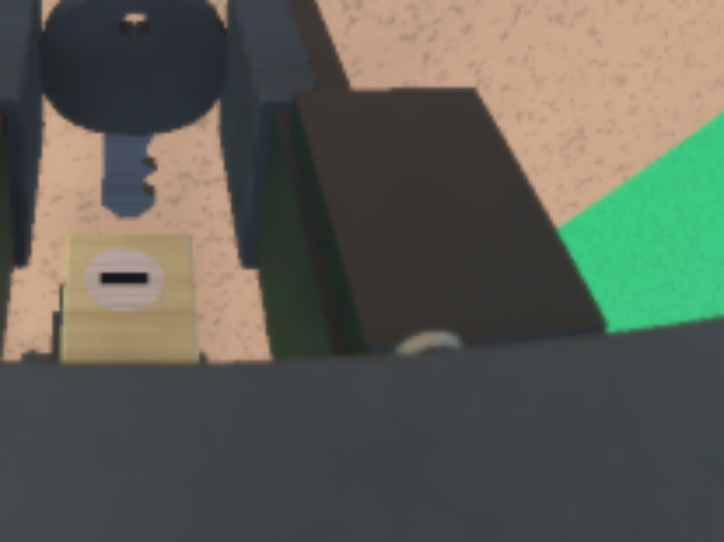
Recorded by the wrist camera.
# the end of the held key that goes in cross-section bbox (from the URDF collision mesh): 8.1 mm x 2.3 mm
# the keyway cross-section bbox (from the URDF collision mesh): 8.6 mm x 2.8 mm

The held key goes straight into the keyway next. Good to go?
No. Move the held key 6.0 mm further from the camera. Then push it straight in.

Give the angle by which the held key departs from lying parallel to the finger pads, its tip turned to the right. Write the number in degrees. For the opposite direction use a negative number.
0

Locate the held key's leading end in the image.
[128, 212]

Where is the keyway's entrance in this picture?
[124, 279]

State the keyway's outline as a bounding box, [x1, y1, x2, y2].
[99, 272, 148, 285]

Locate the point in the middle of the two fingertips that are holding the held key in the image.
[132, 56]

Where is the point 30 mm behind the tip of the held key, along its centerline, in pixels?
[133, 67]

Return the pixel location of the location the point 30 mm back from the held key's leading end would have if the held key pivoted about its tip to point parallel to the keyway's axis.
[133, 67]

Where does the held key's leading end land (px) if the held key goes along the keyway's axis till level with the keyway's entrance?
[125, 306]

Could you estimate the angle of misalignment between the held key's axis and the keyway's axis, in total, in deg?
0°
